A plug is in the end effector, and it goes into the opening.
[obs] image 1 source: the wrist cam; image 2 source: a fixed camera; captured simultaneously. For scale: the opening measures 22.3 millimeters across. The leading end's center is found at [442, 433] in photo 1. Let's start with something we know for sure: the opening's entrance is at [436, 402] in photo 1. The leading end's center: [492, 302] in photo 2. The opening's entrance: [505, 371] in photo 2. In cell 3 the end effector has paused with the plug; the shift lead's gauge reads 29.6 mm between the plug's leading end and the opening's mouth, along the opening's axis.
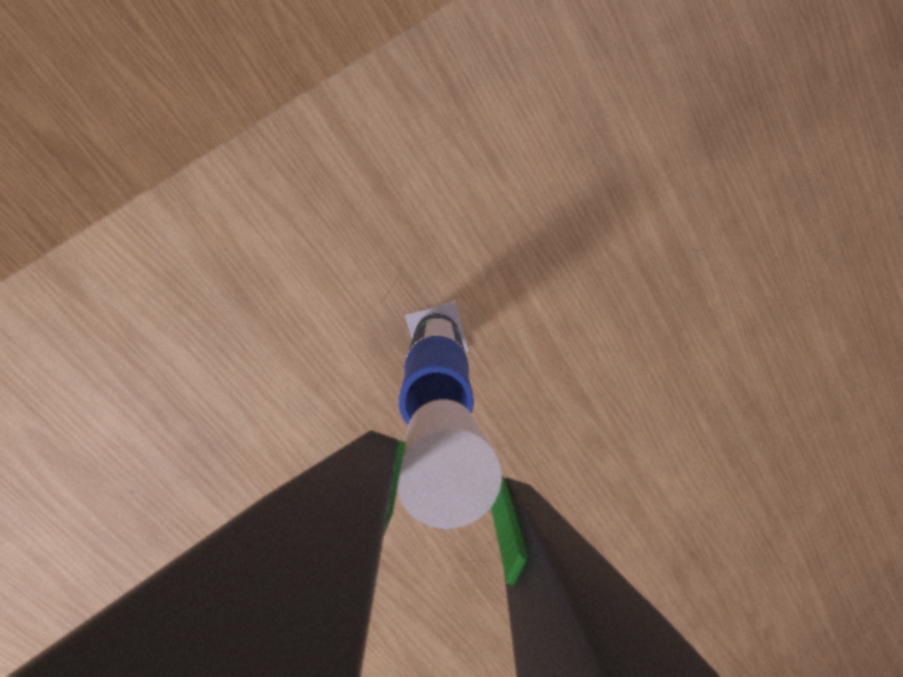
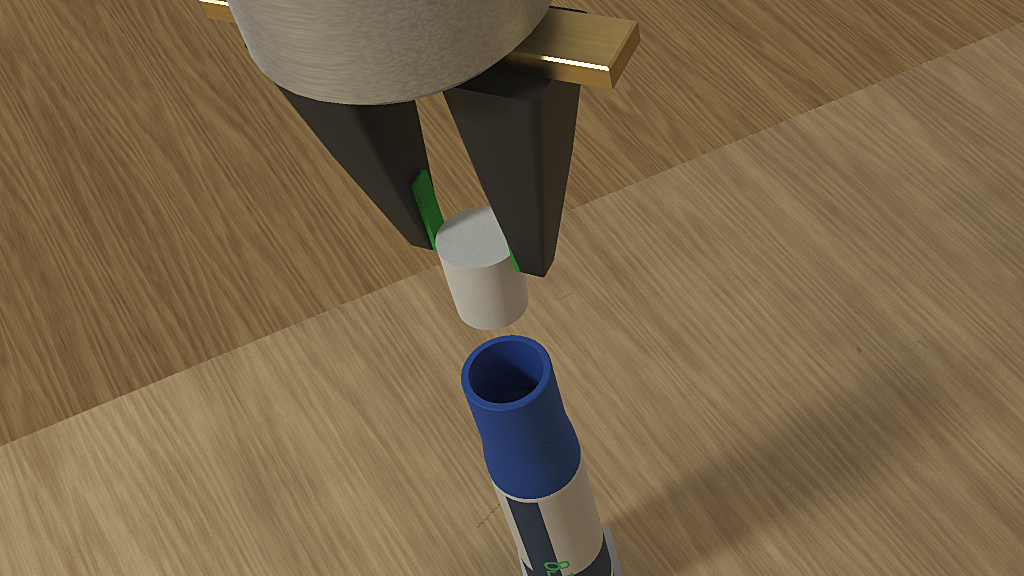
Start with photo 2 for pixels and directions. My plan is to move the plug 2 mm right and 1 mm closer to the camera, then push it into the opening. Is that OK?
No. That move goes the wrong way. Tilt the plug's back end 4 degrees left and 2 degrees closer to the camera, pivoting on its leading end. Move the plug 2 mm left and 1 mm closer to the camera. Then slide it straight in.

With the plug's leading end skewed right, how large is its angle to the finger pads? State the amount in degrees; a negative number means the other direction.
-1
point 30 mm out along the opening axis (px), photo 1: [435, 441]
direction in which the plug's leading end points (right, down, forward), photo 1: [-0.09, -0.13, 0.99]
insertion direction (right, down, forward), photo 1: [-0.04, -0.18, 0.98]
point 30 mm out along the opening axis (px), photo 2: [485, 307]
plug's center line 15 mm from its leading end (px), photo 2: [484, 264]
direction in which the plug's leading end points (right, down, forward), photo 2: [0.13, 0.67, 0.73]
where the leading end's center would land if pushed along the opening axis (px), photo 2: [512, 365]
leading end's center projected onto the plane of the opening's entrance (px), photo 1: [441, 397]
